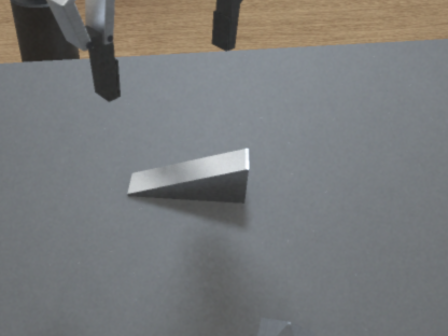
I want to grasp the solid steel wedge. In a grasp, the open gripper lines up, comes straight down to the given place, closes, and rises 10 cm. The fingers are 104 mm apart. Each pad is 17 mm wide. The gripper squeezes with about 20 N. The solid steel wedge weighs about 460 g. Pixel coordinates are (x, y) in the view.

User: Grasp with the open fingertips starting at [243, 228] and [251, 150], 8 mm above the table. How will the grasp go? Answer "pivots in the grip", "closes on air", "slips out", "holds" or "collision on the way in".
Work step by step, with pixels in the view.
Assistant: Way in: clear.
The fingers overlap it by 30 mm from their tips.
Width at the pads: 27 mm
Once gripped, the pads press on it head-on.
Weight: about 460 g
Center of mass: [203, 179], 35 mm horizontally from the middle of where it's gripped
The pads can hold that.
Answer: holds
